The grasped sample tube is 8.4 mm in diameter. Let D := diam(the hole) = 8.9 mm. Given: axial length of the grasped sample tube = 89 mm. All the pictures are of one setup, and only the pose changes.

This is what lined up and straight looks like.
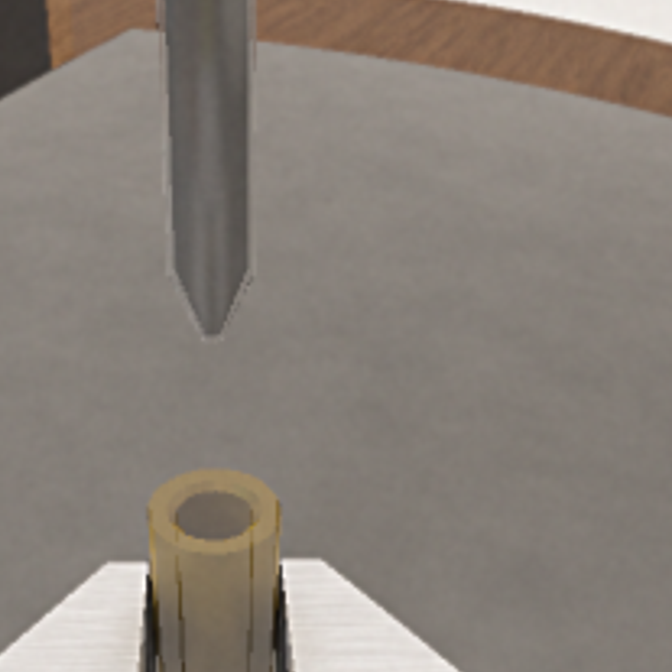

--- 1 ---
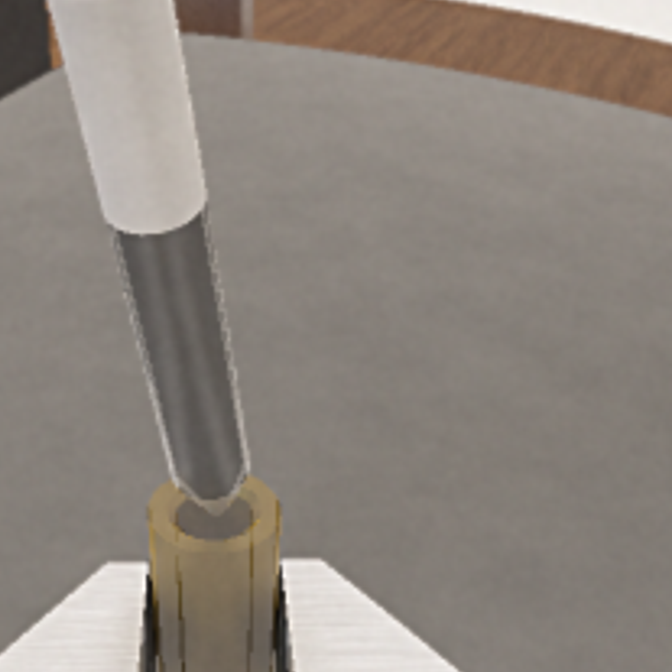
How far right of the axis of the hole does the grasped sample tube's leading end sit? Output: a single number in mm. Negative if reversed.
0.5

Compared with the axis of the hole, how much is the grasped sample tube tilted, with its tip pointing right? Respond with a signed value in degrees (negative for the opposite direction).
6

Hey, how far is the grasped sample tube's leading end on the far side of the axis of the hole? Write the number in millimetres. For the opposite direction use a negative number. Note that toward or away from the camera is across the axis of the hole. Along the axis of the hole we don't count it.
-1.9
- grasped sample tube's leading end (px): (218, 508)
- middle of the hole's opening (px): (214, 509)
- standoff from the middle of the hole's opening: 1.7 mm

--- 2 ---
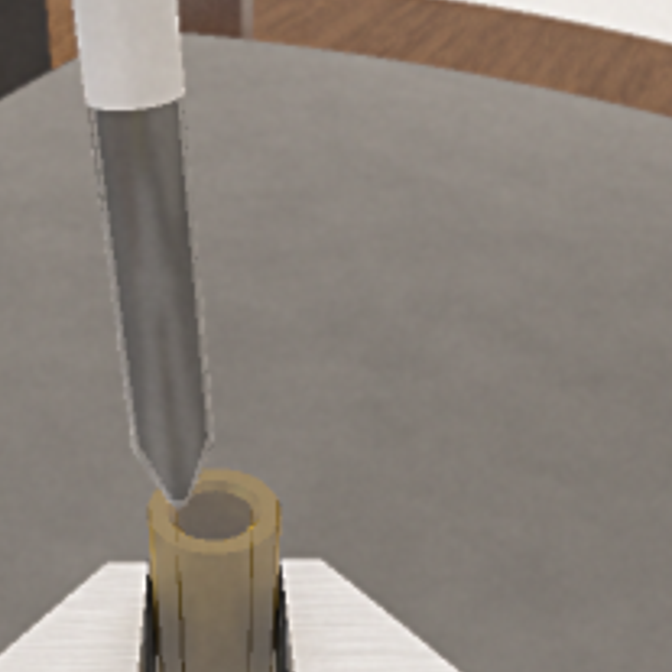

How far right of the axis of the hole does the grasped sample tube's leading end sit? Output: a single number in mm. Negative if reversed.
-3.8

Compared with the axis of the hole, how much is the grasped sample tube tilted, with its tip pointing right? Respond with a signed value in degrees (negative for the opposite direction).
3

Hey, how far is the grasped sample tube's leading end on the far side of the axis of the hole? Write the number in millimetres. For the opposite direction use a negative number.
-5.6
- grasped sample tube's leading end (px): (179, 501)
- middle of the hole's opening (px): (214, 509)
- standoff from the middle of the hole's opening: 5.8 mm

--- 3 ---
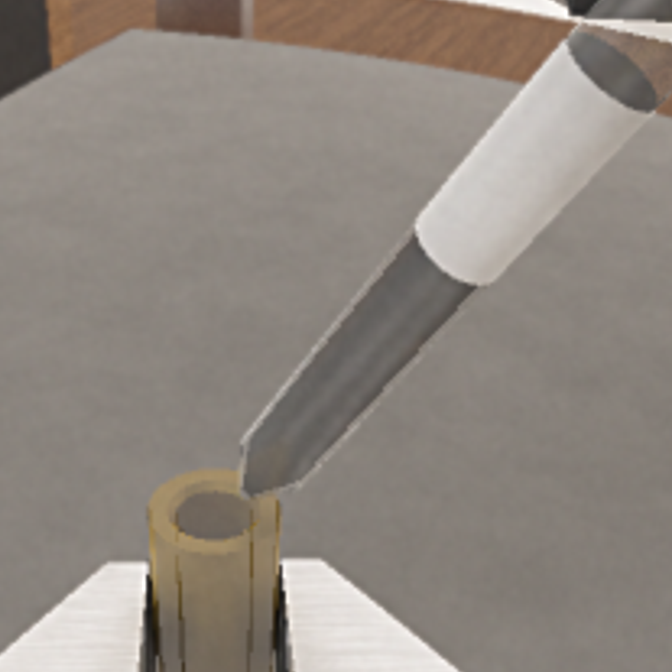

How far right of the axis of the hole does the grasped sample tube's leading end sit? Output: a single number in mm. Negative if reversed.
3.7

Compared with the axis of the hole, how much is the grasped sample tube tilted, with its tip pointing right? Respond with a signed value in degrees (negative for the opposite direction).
-23

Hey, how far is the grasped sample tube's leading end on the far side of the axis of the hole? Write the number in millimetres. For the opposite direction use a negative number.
1.9
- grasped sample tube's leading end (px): (246, 492)
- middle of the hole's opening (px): (214, 509)
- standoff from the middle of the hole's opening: 0.9 mm

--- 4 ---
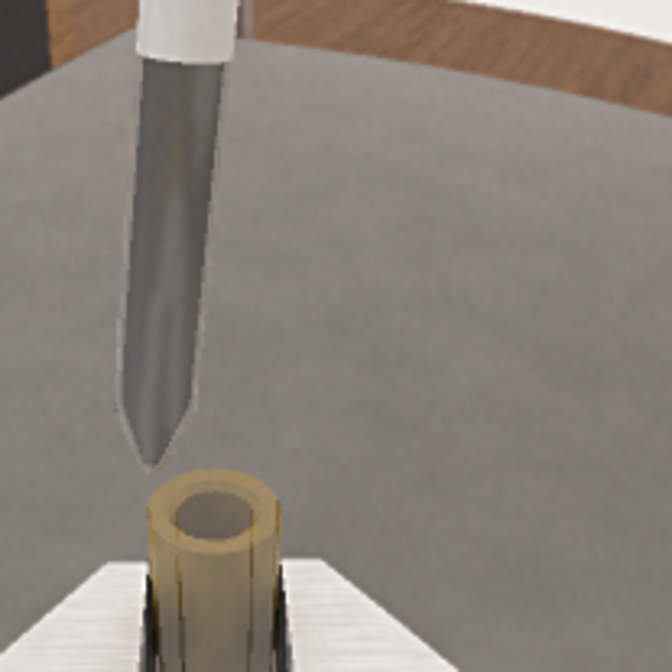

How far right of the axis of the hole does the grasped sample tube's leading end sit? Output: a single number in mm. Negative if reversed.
-6.8

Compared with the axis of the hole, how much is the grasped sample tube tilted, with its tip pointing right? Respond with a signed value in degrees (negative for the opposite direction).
-6

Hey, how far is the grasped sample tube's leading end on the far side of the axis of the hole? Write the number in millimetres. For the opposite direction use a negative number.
-2.8
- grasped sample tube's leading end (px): (150, 468)
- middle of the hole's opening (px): (214, 509)
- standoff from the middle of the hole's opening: 8.3 mm

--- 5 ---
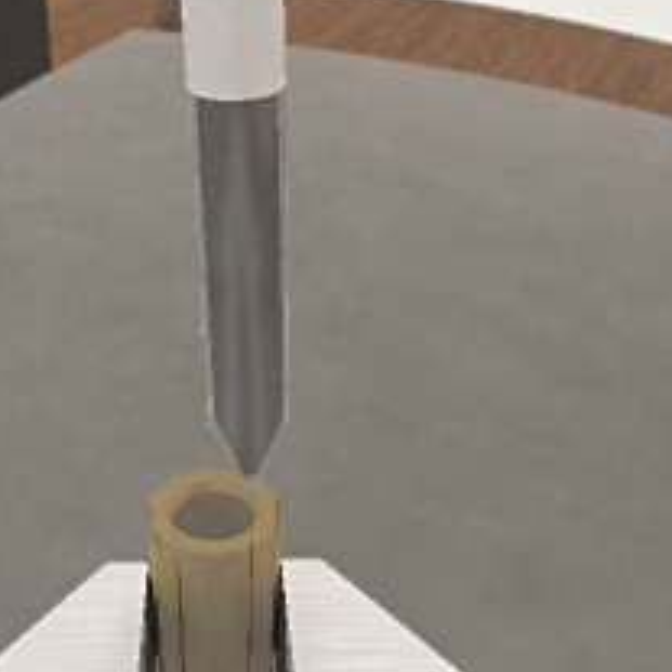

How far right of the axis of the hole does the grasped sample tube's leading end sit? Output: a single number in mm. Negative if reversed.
4.0

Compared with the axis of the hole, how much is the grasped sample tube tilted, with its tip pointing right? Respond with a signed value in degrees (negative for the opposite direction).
2

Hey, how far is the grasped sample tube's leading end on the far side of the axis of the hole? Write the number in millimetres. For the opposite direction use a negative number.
-1.5
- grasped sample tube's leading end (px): (250, 476)
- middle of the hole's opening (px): (214, 509)
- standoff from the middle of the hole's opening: 5.9 mm

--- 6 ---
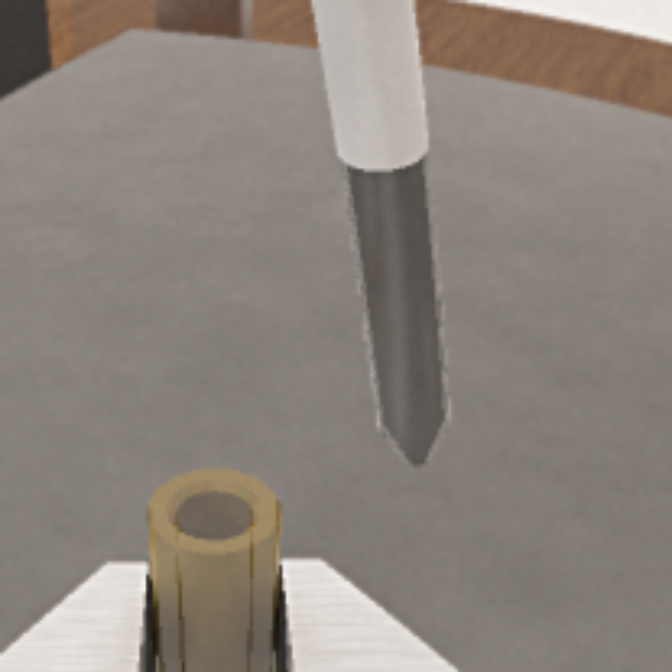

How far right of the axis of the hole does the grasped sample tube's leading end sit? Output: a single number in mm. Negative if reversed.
23.1

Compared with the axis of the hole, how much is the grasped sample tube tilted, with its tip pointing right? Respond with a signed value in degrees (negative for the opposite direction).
10

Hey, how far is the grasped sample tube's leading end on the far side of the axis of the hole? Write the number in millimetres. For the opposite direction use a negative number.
10.4
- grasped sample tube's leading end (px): (417, 465)
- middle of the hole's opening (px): (214, 509)
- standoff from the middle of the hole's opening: 0.4 mm

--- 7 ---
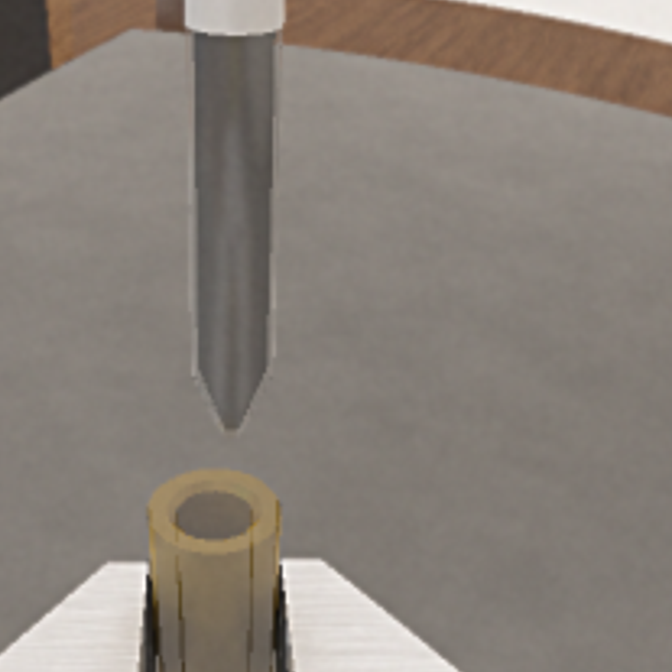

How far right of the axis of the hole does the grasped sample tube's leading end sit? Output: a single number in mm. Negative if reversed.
2.0

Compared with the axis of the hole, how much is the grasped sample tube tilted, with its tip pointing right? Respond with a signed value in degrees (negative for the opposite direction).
-1

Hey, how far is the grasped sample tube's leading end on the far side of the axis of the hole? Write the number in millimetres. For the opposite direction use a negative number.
0.0
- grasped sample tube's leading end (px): (231, 432)
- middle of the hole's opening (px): (214, 509)
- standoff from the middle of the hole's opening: 10.7 mm
